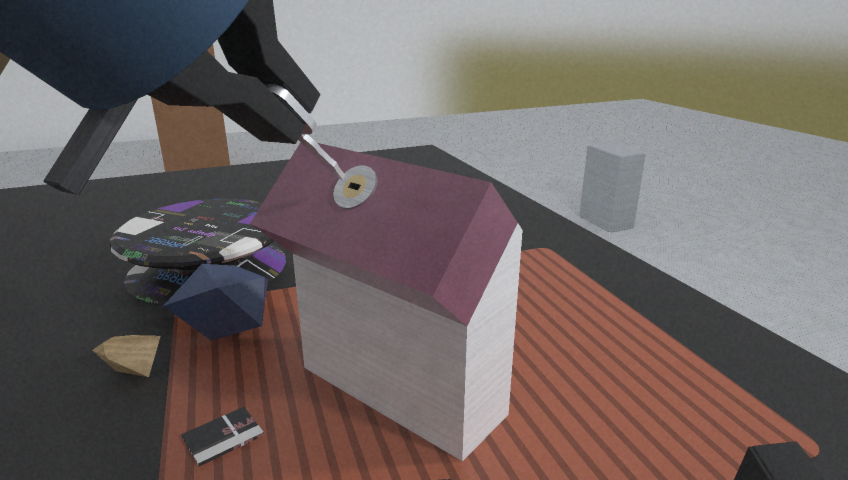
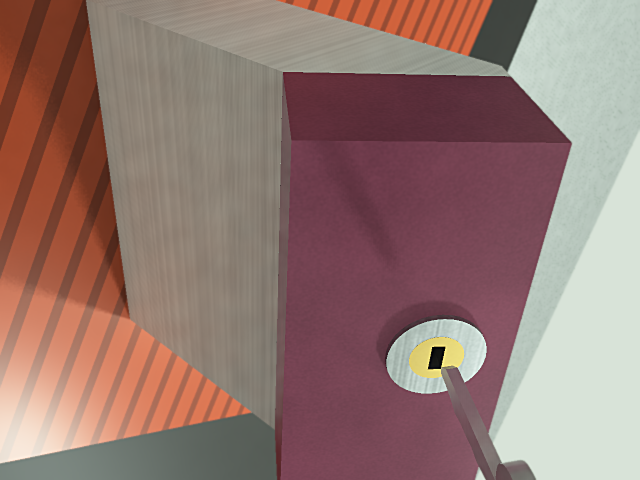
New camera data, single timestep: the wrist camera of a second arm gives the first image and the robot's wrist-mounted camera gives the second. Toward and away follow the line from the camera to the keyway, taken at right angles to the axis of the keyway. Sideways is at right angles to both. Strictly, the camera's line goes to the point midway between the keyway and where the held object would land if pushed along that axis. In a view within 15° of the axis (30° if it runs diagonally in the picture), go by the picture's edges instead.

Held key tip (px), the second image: (446, 369)
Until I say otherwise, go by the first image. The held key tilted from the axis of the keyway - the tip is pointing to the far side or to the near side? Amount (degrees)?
Near side, 4 deg
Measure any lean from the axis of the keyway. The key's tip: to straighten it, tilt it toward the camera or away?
Away, by 4°.
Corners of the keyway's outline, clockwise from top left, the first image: (350, 182), (361, 184), (358, 190), (347, 187)
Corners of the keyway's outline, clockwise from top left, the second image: (432, 346), (445, 346), (440, 368), (427, 369)
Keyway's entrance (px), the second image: (436, 357)
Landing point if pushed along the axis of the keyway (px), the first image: (350, 184)
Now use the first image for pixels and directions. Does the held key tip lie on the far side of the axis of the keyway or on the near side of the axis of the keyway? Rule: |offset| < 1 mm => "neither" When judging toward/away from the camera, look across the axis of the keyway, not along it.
Far side
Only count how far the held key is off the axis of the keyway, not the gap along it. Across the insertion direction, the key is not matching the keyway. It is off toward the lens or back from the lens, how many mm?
Back from the lens, 2.6 mm.
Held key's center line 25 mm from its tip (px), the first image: (308, 140)
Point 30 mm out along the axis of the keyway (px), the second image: (475, 475)
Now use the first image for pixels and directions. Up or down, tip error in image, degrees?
Down 2°
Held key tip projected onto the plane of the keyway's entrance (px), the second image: (439, 348)
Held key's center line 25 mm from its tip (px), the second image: (490, 466)
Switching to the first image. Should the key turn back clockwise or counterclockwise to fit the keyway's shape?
clockwise
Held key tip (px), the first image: (342, 177)
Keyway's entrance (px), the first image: (354, 186)
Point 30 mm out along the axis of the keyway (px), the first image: (314, 147)
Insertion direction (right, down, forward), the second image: [-0.09, -0.56, 0.83]
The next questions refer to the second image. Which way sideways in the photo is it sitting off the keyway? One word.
right
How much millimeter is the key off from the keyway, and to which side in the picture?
1.3 mm to the right
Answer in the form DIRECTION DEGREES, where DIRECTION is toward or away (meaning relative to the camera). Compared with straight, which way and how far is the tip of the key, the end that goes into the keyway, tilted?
away 2
